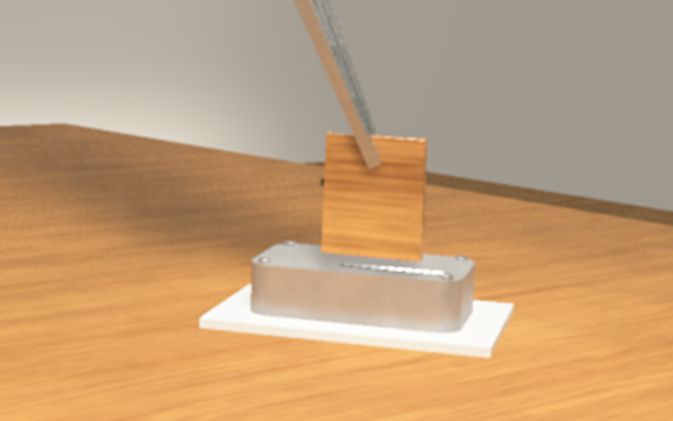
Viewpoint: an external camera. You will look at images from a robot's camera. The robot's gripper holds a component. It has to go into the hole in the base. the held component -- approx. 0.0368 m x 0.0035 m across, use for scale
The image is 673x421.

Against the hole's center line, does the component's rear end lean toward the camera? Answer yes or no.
no
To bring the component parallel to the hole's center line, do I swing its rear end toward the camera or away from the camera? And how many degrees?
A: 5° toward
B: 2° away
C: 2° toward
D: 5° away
C
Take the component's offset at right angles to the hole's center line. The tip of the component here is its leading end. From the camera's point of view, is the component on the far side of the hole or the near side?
The near side
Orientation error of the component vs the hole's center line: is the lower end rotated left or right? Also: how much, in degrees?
0°
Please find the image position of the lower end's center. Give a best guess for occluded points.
(371, 256)
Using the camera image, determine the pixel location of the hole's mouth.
(390, 269)
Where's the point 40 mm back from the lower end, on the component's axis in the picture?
(375, 145)
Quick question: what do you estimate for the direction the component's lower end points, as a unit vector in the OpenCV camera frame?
[-0.04, 1.00, -0.03]
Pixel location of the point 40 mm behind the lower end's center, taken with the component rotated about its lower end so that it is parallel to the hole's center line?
(375, 146)
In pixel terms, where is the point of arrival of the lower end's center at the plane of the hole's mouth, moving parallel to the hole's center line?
(371, 274)
